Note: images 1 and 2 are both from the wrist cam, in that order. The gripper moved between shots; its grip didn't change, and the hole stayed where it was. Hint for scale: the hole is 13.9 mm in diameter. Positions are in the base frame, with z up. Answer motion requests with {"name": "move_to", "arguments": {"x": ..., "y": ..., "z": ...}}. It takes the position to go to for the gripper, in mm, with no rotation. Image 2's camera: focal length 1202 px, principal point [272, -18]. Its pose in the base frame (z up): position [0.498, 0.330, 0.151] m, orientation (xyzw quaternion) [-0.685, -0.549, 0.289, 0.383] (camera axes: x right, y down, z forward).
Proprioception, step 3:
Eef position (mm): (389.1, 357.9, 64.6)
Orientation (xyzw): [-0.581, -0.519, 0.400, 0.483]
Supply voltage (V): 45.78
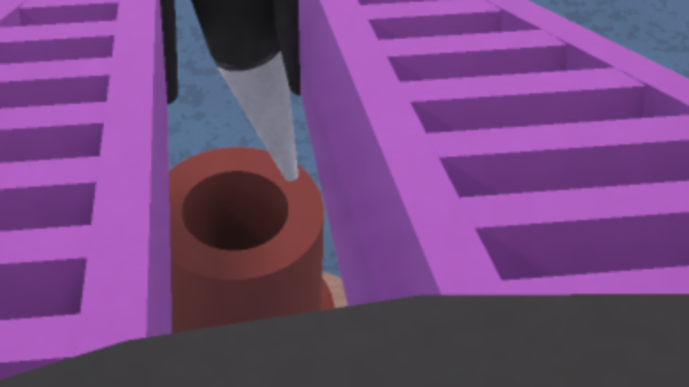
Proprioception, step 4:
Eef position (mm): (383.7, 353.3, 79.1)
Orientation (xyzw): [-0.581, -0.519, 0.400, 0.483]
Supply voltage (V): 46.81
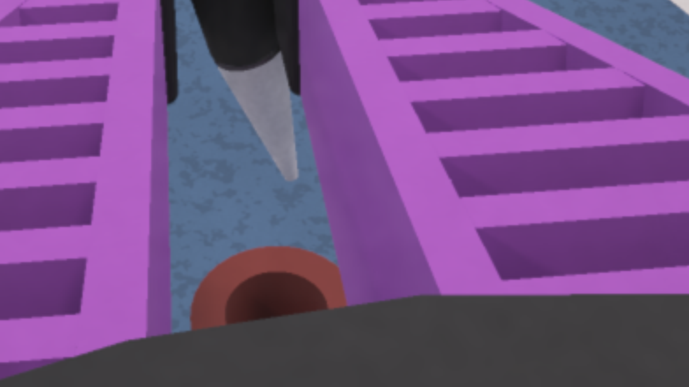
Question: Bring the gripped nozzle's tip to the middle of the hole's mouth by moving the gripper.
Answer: {"name": "move_to", "arguments": {"x": 384.5, "y": 351.8, "z": 56.0}}
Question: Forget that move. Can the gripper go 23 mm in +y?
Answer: {"name": "move_to", "arguments": {"x": 383.7, "y": 376.3, "z": 79.1}}
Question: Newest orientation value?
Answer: [-0.581, -0.519, 0.400, 0.483]
